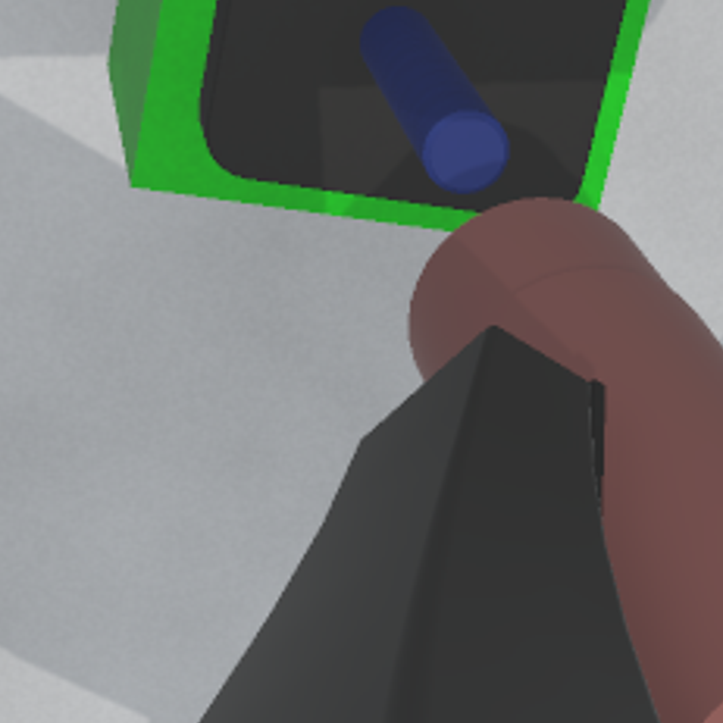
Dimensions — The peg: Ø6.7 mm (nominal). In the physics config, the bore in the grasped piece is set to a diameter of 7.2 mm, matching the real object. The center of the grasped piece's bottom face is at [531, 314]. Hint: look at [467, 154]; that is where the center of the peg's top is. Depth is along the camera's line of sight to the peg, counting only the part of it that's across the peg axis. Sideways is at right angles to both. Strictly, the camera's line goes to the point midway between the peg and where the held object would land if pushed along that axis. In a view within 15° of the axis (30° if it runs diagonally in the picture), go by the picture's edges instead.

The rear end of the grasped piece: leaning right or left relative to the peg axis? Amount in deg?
1° right
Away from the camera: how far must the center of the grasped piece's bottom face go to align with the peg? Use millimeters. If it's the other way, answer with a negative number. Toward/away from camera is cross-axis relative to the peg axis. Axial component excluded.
-3.8
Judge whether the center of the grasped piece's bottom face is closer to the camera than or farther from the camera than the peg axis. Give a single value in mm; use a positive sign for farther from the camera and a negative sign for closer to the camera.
3.8
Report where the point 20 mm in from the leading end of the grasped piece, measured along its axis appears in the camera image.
[611, 442]
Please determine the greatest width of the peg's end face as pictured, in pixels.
74
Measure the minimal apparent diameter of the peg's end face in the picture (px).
69
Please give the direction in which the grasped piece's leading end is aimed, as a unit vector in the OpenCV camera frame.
[-0.29, -0.39, 0.87]
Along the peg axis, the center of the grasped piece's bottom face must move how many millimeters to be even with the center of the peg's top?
21.0 mm
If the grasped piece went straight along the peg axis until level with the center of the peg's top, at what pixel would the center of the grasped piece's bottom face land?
[468, 208]
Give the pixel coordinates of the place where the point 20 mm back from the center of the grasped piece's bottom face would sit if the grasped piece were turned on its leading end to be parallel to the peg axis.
[607, 442]
